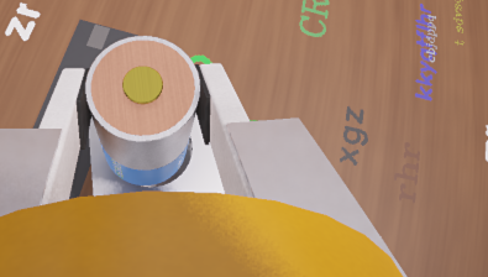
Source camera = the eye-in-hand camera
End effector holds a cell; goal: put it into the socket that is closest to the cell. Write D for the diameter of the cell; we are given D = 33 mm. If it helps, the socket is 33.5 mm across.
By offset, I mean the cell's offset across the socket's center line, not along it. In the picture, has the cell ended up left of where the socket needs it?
Yes
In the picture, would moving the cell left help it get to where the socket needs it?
No
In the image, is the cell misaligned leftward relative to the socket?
Yes
